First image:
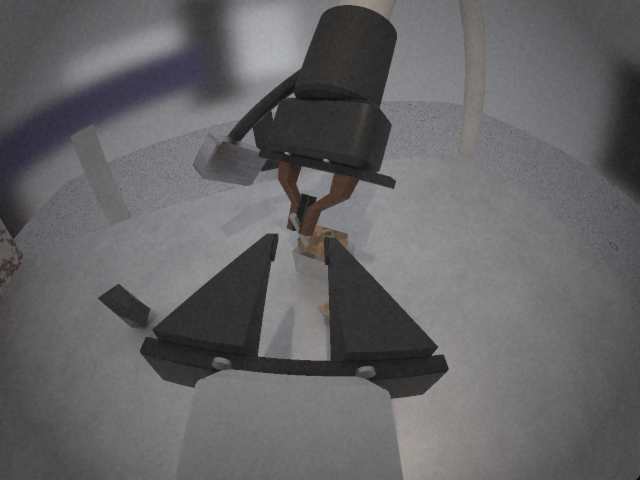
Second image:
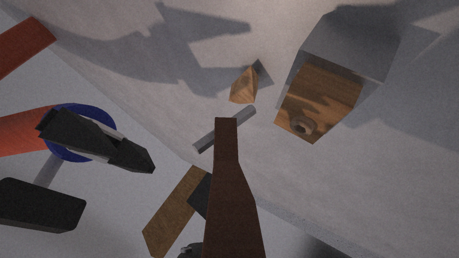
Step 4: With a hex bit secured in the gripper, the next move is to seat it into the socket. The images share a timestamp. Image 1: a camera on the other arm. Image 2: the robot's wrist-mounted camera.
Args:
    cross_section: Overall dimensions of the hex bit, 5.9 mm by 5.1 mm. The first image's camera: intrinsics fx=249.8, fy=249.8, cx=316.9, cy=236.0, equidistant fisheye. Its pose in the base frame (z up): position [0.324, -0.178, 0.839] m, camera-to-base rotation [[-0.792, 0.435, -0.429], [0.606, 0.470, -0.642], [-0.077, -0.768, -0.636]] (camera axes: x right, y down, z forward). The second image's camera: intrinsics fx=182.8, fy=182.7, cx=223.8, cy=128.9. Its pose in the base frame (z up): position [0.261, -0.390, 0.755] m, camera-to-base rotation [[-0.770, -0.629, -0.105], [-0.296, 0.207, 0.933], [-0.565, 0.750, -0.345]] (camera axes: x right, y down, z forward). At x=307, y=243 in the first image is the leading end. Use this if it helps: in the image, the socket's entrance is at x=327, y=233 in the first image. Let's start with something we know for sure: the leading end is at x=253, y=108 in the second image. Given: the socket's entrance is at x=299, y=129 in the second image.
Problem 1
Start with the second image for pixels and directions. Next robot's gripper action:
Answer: Tilt the hex bit's rear end 17° right, pivoting on its leading end. Twist it 7° counterclockwise, as seen from its rear end. Move the hex bit 25 mm right and 4 mm farther from the camera. Then push it straight in.
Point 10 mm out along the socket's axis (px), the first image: x=326, y=224
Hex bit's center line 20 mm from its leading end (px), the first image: x=299, y=228
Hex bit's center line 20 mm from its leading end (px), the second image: x=222, y=130
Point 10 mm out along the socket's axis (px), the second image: x=291, y=144
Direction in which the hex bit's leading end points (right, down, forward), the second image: [0.78, -0.56, 0.30]
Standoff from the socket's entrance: 6 mm
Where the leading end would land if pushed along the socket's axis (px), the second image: x=258, y=100
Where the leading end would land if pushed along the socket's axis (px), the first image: x=307, y=249
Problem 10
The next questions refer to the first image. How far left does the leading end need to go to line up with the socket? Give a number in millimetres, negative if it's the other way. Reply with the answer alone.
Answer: -18
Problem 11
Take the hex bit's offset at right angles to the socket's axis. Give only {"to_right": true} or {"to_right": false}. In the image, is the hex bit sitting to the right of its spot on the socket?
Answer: {"to_right": false}
